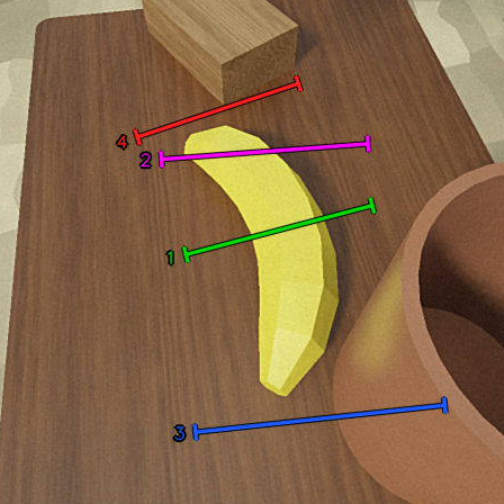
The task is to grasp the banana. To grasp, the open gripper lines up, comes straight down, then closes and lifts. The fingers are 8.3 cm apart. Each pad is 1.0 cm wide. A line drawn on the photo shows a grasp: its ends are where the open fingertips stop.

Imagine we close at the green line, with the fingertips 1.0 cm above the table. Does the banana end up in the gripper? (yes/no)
yes
